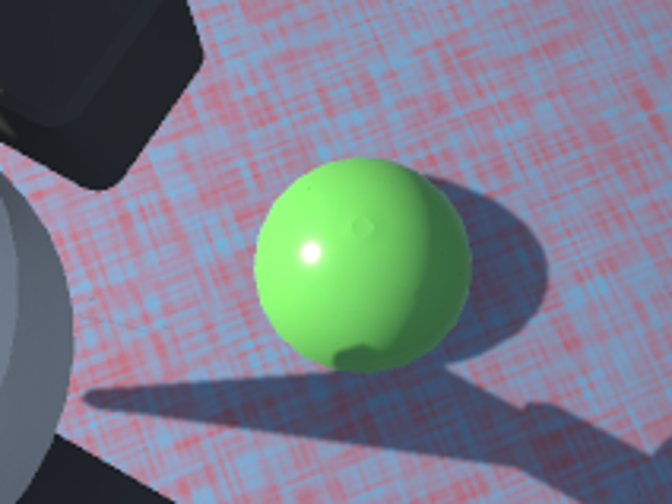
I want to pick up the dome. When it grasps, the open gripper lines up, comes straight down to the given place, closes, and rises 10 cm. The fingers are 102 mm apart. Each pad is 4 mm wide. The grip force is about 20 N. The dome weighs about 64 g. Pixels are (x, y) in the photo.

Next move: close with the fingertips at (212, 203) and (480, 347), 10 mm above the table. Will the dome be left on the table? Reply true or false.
false
